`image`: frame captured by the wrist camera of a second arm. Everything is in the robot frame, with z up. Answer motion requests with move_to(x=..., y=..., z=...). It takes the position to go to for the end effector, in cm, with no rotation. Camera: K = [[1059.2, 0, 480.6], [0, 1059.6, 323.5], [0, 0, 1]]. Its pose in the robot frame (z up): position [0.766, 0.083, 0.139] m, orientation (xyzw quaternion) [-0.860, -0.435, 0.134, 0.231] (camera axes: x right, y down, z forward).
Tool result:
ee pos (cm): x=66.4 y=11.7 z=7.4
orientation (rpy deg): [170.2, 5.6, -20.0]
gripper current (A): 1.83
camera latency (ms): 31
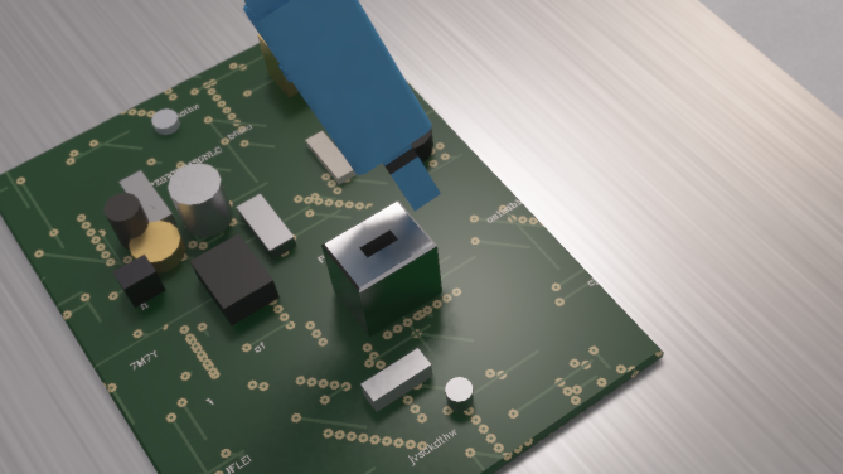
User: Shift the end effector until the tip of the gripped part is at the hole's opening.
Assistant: move_to(x=66.6, y=10.8, z=7.3)
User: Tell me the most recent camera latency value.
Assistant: 31 ms
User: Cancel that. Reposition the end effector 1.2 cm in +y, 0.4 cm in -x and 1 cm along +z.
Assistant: move_to(x=66.0, y=12.9, z=8.4)
